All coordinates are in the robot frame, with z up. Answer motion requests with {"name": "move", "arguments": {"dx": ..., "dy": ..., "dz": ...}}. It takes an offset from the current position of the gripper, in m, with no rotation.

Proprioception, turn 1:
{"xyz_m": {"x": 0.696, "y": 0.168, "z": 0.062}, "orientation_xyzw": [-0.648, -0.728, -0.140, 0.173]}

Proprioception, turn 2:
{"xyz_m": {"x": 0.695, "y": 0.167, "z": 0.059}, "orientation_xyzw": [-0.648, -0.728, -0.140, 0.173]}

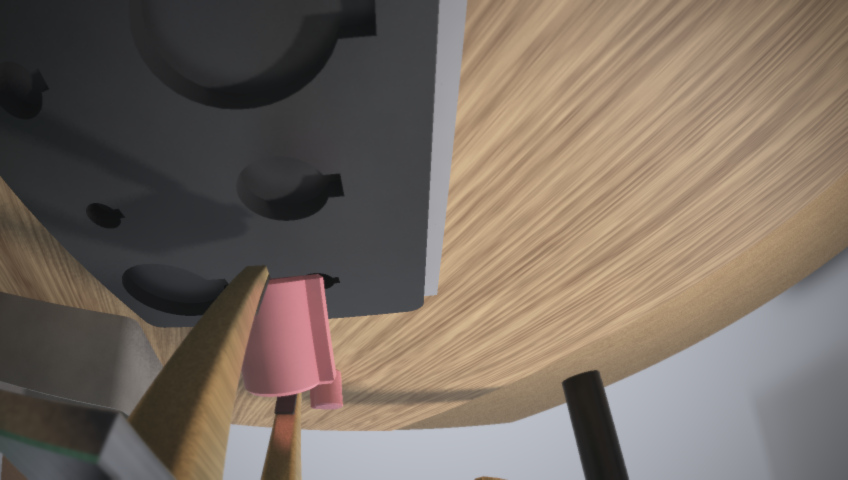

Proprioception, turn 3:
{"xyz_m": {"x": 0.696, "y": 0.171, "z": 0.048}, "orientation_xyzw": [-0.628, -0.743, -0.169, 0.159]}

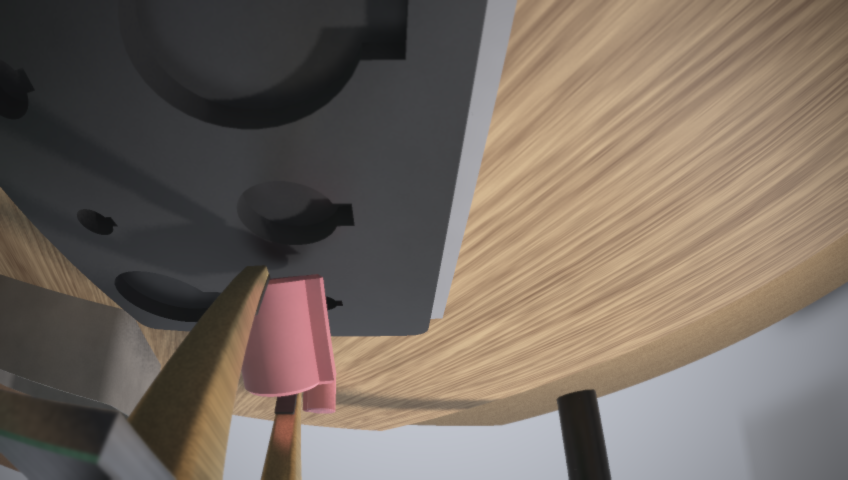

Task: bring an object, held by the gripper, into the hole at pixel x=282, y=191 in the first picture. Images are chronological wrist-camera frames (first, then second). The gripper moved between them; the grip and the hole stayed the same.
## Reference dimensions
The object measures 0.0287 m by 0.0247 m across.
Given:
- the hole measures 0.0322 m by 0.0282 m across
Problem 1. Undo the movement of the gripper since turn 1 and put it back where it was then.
{"name": "move", "arguments": {"dx": 0.000, "dy": -0.003, "dz": 0.014}}
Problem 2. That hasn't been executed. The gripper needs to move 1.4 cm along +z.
{"name": "move", "arguments": {"dx": 0.000, "dy": 0.000, "dz": 0.014}}
